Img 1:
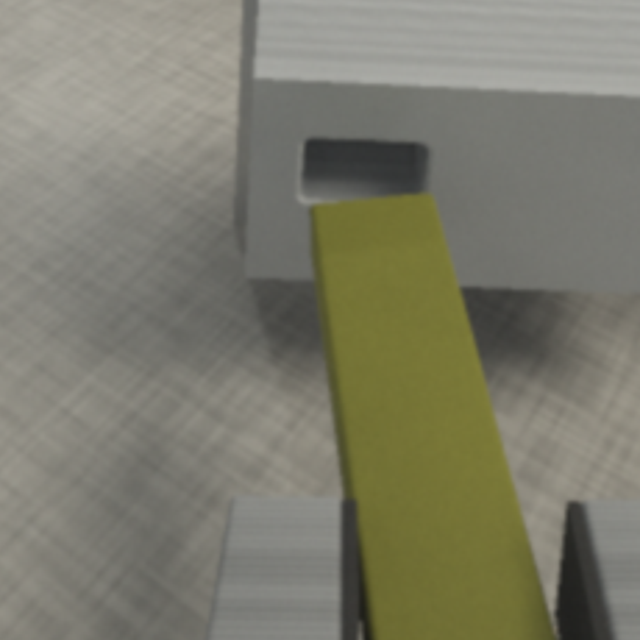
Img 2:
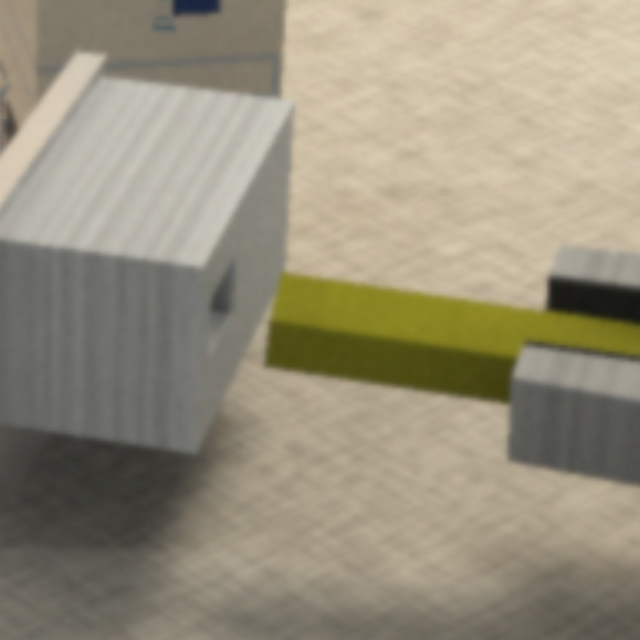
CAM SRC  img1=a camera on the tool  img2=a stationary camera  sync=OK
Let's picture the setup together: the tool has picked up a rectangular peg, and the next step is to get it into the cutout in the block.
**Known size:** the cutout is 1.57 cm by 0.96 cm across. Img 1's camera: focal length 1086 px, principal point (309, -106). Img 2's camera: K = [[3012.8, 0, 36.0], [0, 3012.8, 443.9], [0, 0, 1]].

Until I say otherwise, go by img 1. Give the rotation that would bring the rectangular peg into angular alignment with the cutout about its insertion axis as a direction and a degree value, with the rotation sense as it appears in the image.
clockwise 5 deg
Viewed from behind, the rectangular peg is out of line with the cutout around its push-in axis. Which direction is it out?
Counterclockwise
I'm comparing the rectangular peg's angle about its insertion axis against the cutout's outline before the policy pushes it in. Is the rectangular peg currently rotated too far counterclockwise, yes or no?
Yes.
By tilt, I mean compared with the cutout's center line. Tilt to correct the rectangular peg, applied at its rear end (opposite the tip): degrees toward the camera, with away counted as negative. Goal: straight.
4°
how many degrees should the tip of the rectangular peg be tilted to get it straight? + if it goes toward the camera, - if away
-4°
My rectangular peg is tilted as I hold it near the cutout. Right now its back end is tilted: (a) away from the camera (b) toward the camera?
a
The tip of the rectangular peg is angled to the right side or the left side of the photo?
It is angled to the left side.
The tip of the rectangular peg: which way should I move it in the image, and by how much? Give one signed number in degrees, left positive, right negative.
-5°
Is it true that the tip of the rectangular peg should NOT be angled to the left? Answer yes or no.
yes
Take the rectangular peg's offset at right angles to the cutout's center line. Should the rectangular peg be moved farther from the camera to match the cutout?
No
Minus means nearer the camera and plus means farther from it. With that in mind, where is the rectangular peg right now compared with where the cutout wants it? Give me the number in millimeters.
+1 mm
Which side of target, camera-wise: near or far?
Far.
